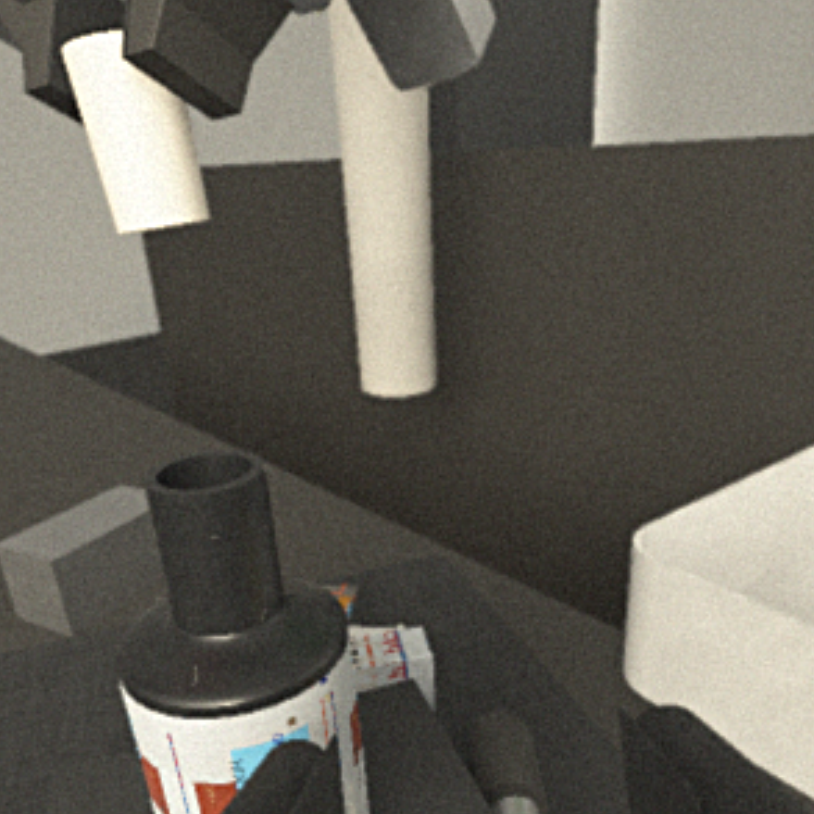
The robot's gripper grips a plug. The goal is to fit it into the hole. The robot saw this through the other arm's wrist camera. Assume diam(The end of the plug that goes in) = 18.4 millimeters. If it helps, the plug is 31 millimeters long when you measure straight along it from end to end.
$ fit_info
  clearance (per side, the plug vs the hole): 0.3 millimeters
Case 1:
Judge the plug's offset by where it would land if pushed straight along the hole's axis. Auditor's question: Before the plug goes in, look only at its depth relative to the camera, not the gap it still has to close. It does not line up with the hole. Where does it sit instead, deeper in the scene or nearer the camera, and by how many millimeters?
Deeper in the scene, 15.8 mm
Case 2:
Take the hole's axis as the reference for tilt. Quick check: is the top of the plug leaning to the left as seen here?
Yes.
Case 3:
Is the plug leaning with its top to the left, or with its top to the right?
Top to the left
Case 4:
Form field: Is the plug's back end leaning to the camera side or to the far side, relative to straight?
The back end leans 5° to the far side.
